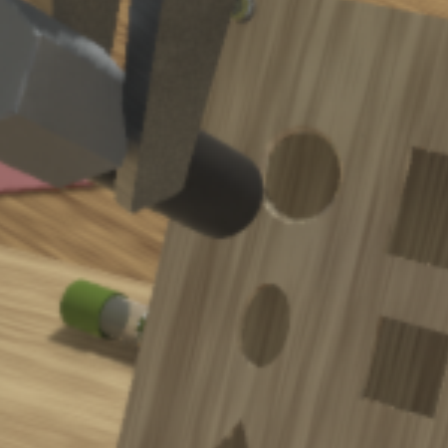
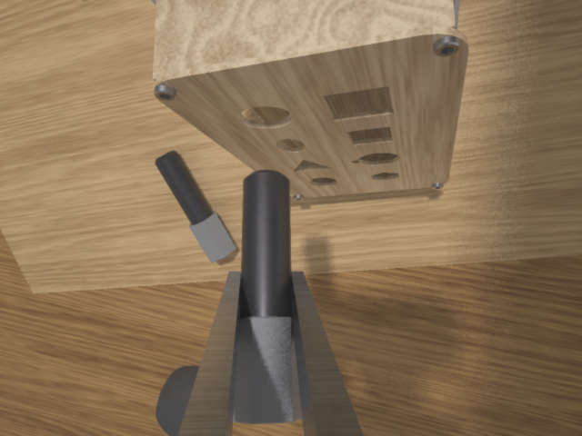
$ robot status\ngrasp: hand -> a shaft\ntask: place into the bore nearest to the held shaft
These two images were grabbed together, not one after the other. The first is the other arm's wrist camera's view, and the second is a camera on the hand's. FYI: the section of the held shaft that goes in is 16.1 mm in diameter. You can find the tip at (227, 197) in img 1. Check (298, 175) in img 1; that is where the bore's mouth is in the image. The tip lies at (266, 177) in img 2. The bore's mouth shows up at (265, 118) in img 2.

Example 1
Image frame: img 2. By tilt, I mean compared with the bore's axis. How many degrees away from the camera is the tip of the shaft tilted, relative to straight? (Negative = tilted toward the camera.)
8°
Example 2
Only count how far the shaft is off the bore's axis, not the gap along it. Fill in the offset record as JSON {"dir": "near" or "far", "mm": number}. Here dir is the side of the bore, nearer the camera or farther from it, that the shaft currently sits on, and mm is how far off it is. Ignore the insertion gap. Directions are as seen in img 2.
{"dir": "far", "mm": 7.3}
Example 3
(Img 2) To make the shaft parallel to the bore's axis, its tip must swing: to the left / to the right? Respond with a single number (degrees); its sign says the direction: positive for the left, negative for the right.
1
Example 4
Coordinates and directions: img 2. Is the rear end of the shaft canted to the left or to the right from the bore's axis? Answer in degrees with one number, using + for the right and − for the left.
-1
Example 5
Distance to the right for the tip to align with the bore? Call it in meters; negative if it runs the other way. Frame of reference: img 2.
-0.0002
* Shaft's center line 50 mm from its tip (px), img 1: (76, 116)
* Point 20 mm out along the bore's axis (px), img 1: (242, 160)
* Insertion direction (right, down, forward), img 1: [0.40, 0.00, 0.92]
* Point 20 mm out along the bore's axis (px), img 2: (266, 175)
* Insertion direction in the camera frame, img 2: [-0.01, -0.98, 0.18]
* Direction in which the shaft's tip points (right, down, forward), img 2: [-0.01, -0.95, 0.32]
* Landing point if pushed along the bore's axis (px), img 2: (266, 126)
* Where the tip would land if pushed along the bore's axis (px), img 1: (279, 208)
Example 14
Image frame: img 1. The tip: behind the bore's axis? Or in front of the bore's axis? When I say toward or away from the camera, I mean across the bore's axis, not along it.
Behind
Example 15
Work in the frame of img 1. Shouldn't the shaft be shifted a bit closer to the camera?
Yes
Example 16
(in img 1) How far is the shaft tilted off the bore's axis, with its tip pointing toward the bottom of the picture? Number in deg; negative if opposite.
8
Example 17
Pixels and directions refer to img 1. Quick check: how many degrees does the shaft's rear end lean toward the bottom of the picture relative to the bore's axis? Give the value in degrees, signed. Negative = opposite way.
-8
